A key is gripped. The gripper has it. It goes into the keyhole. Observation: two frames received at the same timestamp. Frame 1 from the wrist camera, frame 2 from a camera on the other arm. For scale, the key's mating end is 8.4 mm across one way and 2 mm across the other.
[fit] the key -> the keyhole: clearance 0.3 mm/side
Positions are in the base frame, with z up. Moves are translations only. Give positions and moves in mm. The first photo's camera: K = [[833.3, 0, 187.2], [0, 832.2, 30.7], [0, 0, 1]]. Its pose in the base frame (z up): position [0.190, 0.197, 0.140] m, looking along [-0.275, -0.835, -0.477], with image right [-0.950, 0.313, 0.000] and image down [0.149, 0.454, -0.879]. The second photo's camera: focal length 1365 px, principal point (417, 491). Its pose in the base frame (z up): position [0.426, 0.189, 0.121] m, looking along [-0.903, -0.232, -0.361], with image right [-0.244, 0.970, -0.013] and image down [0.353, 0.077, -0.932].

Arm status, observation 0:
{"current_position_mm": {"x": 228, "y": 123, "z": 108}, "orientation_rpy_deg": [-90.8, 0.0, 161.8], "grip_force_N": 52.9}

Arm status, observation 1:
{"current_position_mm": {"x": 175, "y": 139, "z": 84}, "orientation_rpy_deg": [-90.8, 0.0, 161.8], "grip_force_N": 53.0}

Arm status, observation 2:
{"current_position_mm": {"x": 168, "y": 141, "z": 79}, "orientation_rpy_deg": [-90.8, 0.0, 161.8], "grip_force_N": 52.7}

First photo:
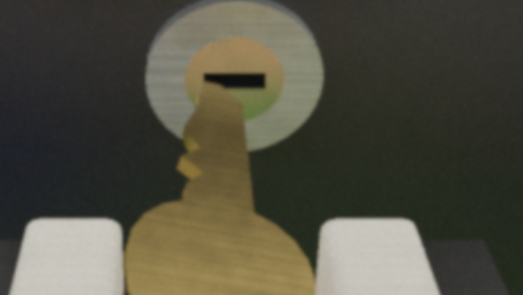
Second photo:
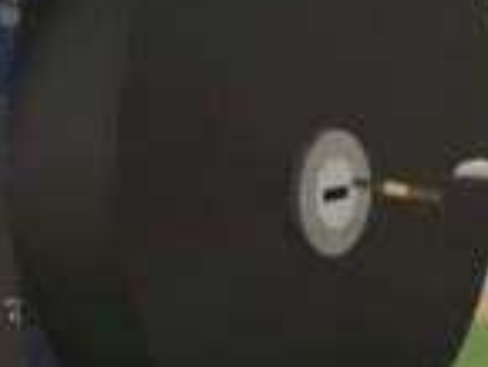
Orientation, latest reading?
[-90.8, 0.0, 161.8]
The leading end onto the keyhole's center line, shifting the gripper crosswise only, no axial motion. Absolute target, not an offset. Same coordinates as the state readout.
{"x": 164, "y": 142, "z": 76}
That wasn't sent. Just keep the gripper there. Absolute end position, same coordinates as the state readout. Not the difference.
{"x": 168, "y": 141, "z": 79}
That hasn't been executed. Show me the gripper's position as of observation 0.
{"x": 228, "y": 123, "z": 108}
